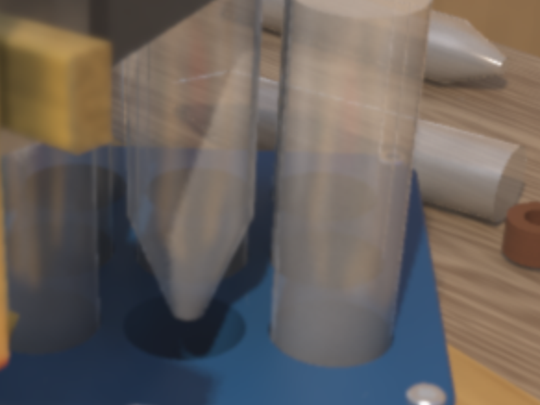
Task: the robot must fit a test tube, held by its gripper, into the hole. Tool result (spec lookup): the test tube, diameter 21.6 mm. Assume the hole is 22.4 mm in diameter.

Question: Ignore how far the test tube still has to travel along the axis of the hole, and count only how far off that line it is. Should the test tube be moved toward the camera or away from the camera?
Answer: away from the camera

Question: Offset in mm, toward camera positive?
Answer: 2.1 mm

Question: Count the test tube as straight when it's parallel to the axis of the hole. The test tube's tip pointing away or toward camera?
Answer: toward
